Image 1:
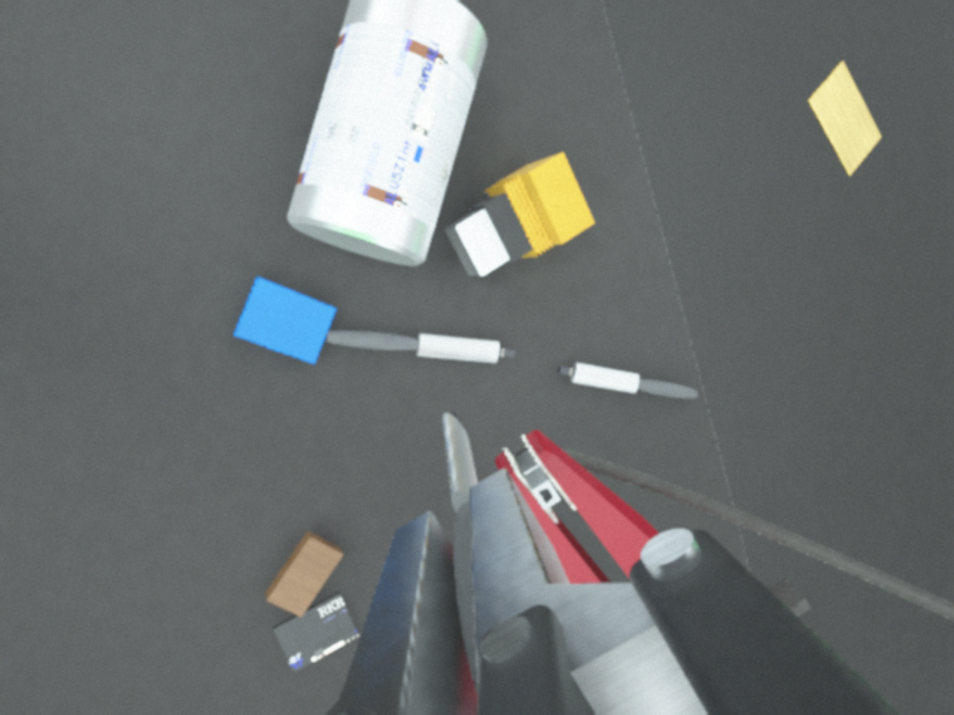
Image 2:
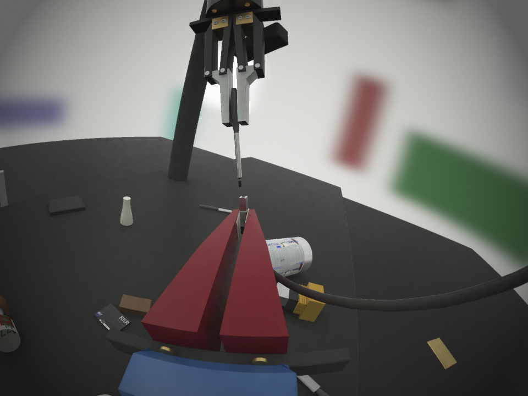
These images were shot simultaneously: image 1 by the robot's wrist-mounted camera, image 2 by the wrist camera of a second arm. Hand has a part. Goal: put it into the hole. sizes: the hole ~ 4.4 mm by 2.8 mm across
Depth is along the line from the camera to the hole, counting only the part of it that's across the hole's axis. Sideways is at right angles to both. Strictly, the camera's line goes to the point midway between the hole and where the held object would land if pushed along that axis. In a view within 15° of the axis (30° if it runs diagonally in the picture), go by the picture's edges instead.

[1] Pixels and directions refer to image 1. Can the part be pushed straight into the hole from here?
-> Not yet. Tilt the part's rear end 3° right, pivoting on its tip. Move the part 13.1 mm right and 31.6 mm to the far side. Then guide it straight in.
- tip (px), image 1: (453, 418)
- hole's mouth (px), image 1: (546, 495)
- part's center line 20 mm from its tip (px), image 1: (458, 449)
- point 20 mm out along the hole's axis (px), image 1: (567, 531)
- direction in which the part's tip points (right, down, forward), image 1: [-0.09, -0.25, 0.96]
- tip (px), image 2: (240, 186)
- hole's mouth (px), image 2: (243, 197)
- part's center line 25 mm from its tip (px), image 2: (238, 159)
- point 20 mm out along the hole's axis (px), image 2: (242, 171)
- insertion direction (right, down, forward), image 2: [0.01, 0.97, 0.22]
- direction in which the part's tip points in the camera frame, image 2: [0.06, 0.97, 0.21]
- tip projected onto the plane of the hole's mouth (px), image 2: (240, 188)
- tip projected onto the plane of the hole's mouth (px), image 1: (453, 415)
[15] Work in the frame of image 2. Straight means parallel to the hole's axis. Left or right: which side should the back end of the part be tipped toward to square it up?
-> Right
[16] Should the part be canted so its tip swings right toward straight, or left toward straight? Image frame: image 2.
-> Left
